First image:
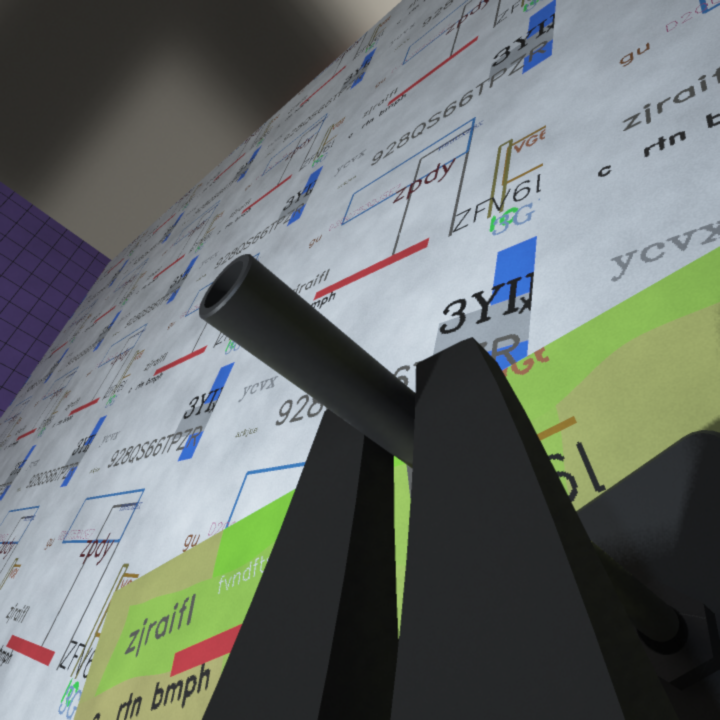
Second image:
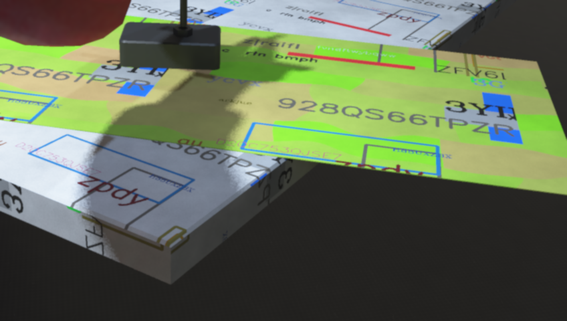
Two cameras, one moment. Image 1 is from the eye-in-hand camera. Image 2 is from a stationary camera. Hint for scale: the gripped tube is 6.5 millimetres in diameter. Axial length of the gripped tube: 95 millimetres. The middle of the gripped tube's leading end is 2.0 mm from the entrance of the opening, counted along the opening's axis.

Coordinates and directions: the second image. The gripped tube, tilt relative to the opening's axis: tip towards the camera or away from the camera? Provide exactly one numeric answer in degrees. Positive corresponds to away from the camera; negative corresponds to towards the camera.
0.0
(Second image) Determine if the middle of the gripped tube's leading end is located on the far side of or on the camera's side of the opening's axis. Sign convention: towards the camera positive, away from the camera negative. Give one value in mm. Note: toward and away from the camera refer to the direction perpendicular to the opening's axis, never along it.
0
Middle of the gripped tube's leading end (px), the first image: (658, 620)
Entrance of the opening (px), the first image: (661, 628)
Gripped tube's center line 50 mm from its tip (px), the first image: (511, 507)
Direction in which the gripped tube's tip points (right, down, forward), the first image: [0.66, 0.54, 0.52]
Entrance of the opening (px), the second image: (182, 27)
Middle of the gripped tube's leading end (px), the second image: (183, 25)
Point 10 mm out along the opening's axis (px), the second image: (182, 16)
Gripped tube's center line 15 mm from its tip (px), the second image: (183, 8)
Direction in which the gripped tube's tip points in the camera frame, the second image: [-0.06, 0.88, 0.47]
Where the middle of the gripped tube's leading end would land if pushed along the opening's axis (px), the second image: (183, 27)
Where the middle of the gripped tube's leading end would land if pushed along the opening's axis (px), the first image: (662, 624)
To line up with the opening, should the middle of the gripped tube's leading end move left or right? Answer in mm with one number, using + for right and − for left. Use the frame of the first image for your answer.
0
